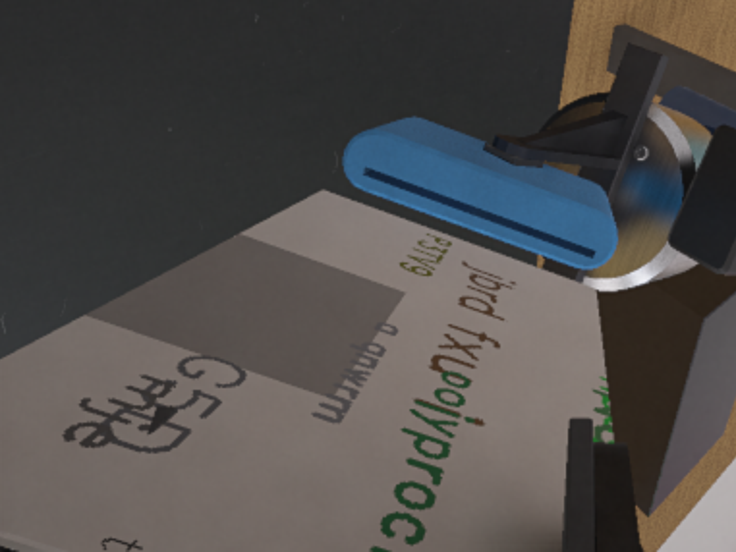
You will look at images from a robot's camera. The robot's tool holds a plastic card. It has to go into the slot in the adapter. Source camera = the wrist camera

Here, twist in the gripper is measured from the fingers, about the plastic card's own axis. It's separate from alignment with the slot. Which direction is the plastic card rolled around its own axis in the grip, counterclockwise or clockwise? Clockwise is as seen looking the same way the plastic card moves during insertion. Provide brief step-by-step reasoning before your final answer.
Across its tip, its midline runs from (329, 194) to (588, 288)
Square in the fingers, that would run from (321, 236) to (597, 247)
So it's rolled about 18° clockwise
Answer: Clockwise
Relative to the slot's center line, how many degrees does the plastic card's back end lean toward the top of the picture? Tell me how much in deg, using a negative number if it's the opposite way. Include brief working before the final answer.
Tip at (461, 242)
50 mm back along its center line: (391, 358)
If it were straight, that would be at (390, 354)
The difference has a component of 4.2 px toward the bottom of the picture
At about 8.63 px/mm, that's 4.2 / 8.63 = 0.5 mm
Its back end leans asin(0.5 / 50) = 1° that way, so its tip points toward the top of the picture
Answer: -1
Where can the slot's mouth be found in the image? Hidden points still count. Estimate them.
(480, 213)
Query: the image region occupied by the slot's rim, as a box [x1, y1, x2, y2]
[363, 167, 594, 258]
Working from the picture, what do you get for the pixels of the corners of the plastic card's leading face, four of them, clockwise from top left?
(330, 192), (589, 286), (587, 290), (328, 196)
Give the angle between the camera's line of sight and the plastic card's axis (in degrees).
17°
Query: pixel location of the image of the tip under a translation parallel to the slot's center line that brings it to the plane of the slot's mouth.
(479, 212)
